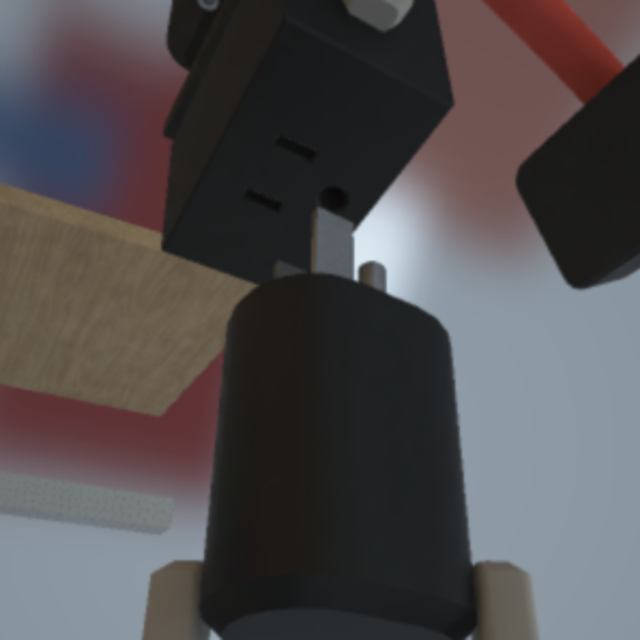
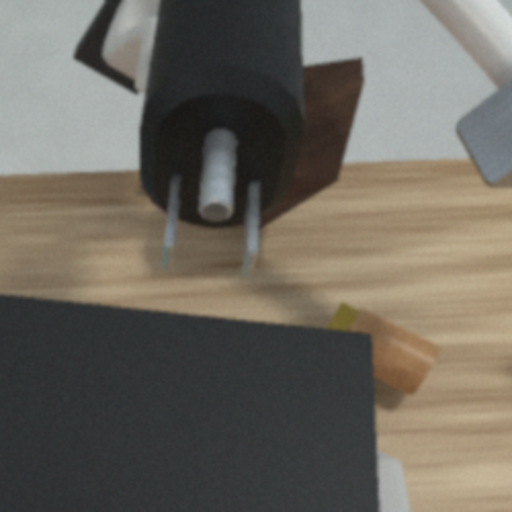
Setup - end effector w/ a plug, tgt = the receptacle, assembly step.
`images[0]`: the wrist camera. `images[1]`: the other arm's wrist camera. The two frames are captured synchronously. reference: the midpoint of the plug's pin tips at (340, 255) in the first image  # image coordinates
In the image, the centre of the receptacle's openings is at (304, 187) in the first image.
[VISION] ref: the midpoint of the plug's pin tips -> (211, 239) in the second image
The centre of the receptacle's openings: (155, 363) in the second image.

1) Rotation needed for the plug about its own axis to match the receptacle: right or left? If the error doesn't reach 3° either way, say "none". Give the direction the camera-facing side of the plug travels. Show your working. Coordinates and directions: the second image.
Across its tip, its midline runs from (164, 235) to (259, 243)
Matched to the receptacle, that would run from (164, 235) to (259, 244)
So it's rolled about 0°
Final answer: none
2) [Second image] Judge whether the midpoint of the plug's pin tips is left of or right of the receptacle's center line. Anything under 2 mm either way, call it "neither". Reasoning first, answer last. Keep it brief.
Tip at (211, 239), receptacle at (155, 363)
Gap along the axis ≈ 20.5 mm
Pushed straight in, it lands at (201, 357)
Its miss has a component of 44.5 px right
Scale that way ≈ 7.31 px/mm
Offset = 44.5 / 7.31 = 6.1 mm
Final answer: right
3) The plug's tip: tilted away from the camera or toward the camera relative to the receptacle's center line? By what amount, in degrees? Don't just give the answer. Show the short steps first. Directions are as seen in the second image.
Tip at (211, 239)
50 mm back along its center line: (226, 38)
If it were straight, that would be at (231, 28)
The difference has a component of 10.4 px away from the camera
At about 4.77 px/mm, that's 10.4 / 4.77 = 2.2 mm
Its back end leans asin(2.2 / 50) = 3° that way, so its tip points toward the camera
Final answer: toward, 3°
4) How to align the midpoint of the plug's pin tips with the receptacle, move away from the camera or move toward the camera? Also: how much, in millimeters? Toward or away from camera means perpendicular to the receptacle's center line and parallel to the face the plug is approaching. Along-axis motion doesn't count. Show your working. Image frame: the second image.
The second image: tip at (211, 239), receptacle at (155, 363)
The first image: tip at (340, 255), receptacle at (304, 187)
Let g be the gap along the axis, d the offset away from the second image's camera, and s the offset to the right in the second image
s ≈ 6.1 mm
In the second image it looks 19.3 mm out along the axis: 0.87 g - 0.49 d + 0.02 s = 19.3
In the first image it looks 5.5 mm across the axis (right is positive): -0.87 d + 0.5 s = 5.5
Solving: g = 20.5 mm, d = -2.8 mm
Final answer: away, 2.8 mm
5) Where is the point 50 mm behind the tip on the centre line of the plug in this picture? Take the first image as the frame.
(340, 544)
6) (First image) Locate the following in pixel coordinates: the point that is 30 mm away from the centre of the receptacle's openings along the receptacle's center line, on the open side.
(308, 318)
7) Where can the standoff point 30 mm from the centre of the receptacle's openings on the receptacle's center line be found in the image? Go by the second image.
(176, 200)
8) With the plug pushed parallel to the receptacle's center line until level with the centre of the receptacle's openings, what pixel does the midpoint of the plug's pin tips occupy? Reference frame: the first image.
(335, 169)
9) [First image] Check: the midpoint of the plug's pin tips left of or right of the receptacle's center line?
right
